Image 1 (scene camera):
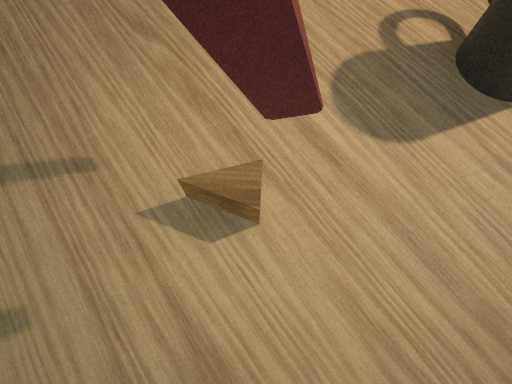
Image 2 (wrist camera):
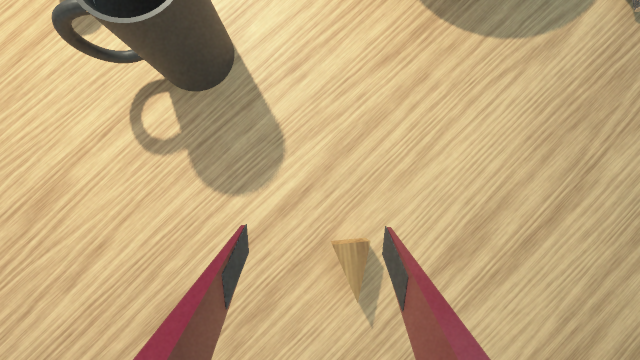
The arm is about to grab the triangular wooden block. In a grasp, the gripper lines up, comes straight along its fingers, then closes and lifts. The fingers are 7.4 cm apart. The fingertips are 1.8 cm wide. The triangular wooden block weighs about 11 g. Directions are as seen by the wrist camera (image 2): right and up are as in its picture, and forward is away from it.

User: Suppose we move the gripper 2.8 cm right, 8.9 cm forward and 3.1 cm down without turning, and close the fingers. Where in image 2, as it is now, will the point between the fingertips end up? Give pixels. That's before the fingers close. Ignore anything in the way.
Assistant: [349, 254]

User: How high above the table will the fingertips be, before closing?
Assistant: 0.9 cm

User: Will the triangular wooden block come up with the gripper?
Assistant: Yes.
